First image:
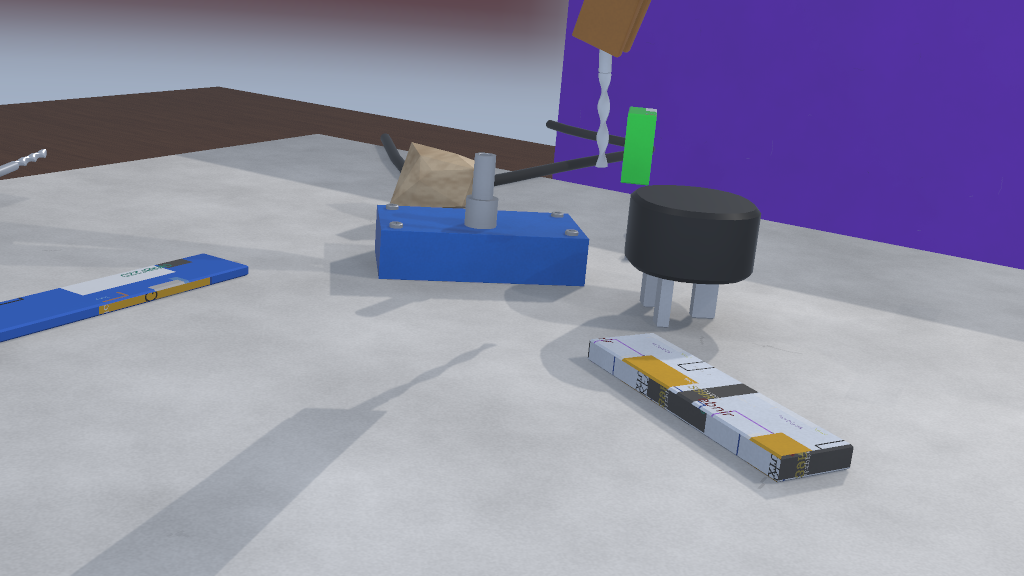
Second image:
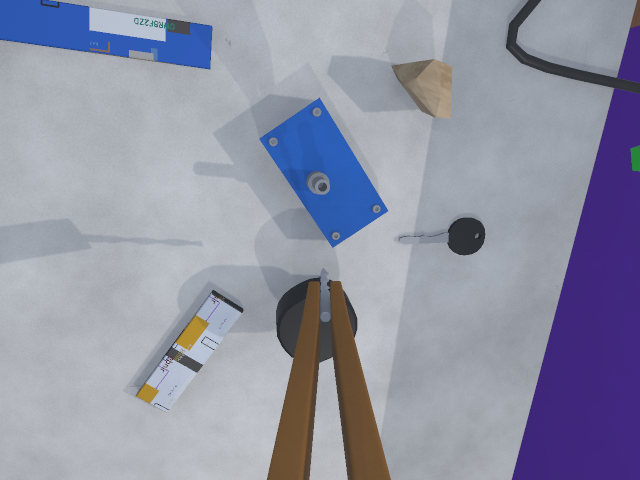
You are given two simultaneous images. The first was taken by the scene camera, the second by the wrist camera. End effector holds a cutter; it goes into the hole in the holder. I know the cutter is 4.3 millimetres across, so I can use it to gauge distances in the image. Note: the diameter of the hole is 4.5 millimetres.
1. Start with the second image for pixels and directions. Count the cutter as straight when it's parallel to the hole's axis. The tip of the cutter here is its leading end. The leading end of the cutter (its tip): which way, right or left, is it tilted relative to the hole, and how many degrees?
Right, 7°
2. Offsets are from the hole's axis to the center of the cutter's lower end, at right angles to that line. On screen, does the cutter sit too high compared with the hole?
No
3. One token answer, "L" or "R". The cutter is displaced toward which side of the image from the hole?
R
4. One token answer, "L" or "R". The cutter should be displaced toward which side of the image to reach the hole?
L
